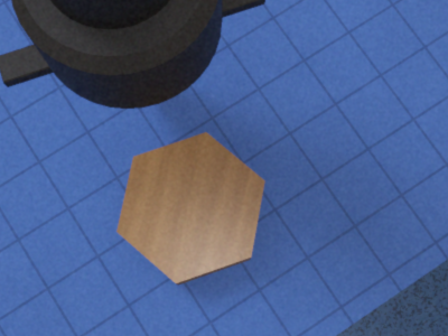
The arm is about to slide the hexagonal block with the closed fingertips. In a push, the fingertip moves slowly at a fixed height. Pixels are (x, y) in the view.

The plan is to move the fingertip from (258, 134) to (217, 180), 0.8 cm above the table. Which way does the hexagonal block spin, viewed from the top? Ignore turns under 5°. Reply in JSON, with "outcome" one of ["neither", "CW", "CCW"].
{"outcome": "neither"}
